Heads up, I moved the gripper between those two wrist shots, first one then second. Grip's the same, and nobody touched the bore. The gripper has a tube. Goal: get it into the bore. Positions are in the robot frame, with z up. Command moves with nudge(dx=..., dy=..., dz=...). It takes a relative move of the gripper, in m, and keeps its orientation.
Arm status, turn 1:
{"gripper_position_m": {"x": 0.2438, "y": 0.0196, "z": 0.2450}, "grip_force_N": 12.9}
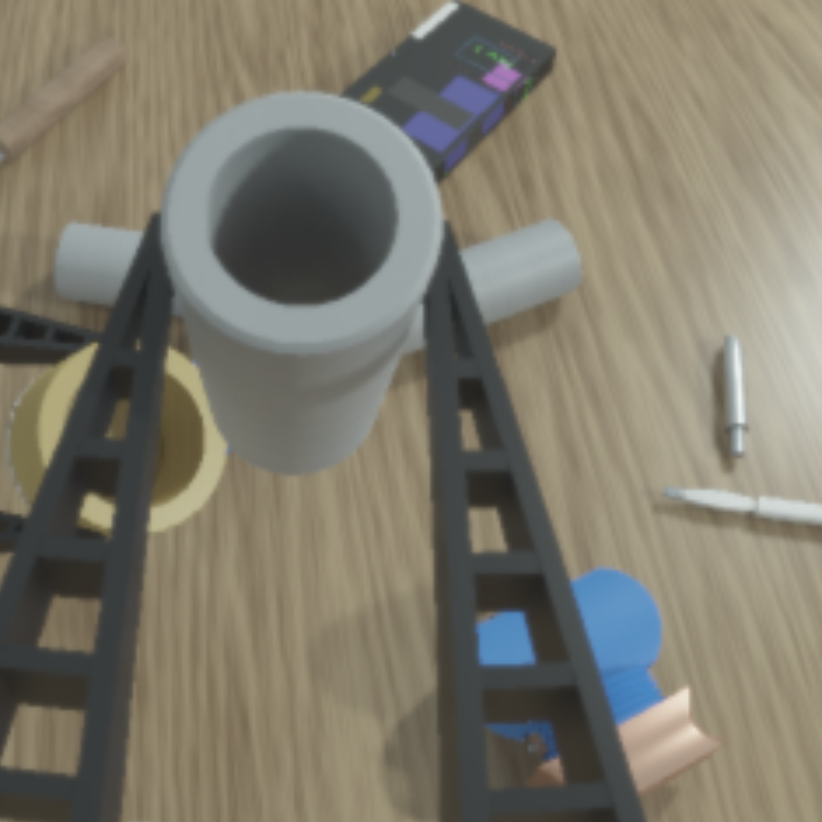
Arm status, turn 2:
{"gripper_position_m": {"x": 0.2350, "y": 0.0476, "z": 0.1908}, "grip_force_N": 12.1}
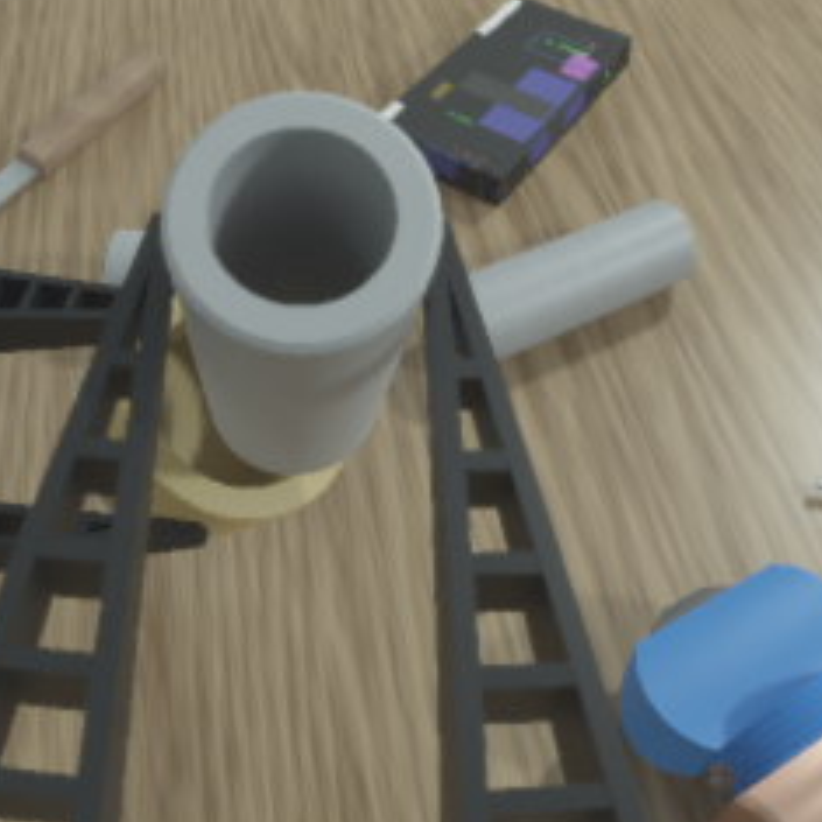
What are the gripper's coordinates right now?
{"x": 0.2350, "y": 0.0476, "z": 0.1908}

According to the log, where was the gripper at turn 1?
{"x": 0.2438, "y": 0.0196, "z": 0.2450}
